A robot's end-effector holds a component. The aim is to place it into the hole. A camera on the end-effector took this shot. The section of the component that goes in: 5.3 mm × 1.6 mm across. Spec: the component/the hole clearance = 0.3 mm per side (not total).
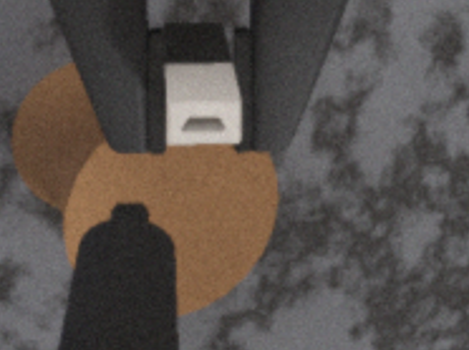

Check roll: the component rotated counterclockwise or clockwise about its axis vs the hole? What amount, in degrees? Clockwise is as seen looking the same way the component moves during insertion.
2° clockwise

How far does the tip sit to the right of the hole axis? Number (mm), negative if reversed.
-10.2

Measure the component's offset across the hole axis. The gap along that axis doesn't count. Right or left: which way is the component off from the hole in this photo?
It's off to the left.

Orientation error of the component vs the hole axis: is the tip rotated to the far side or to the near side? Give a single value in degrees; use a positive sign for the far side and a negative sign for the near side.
6

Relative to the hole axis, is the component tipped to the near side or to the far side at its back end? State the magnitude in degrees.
6° to the near side

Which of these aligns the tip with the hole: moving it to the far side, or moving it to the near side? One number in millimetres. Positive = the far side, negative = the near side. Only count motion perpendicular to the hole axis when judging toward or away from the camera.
-11.9

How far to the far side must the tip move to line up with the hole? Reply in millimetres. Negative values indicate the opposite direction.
-11.9
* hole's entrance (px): (203, 124)
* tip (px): (130, 207)
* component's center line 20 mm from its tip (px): (125, 273)
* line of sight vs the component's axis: 23°

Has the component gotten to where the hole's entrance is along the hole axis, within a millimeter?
yes
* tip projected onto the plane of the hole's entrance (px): (130, 204)
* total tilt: 6°
